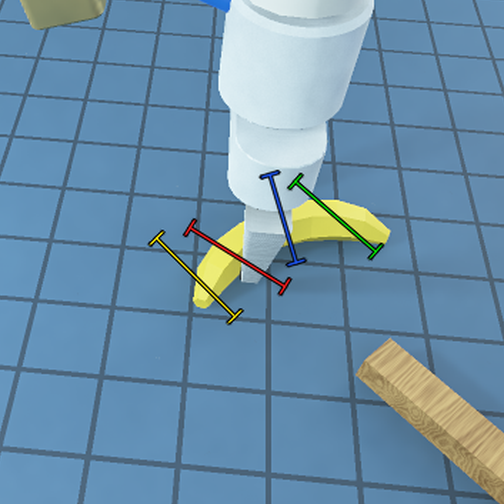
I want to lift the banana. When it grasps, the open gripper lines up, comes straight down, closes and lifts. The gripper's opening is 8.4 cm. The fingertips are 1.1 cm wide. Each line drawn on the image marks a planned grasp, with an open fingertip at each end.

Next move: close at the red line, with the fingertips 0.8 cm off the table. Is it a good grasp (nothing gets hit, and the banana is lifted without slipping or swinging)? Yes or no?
Yes
